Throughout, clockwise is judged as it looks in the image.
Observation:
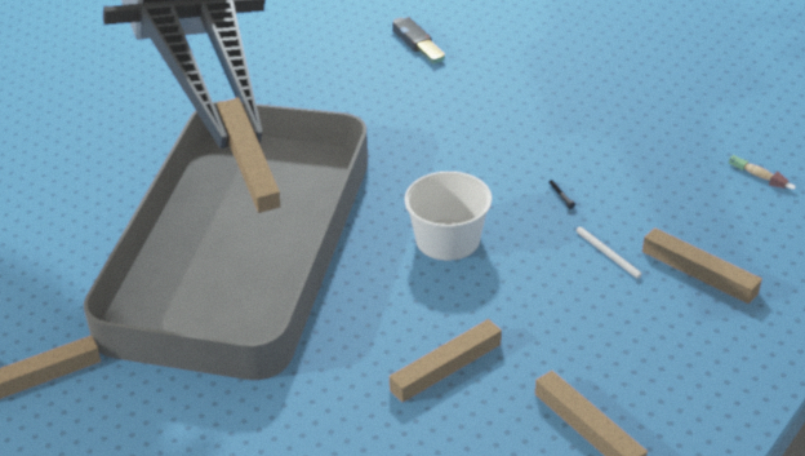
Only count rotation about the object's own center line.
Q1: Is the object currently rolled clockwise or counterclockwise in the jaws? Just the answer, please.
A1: counterclockwise

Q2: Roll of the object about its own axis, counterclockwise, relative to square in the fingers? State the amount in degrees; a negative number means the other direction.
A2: 10
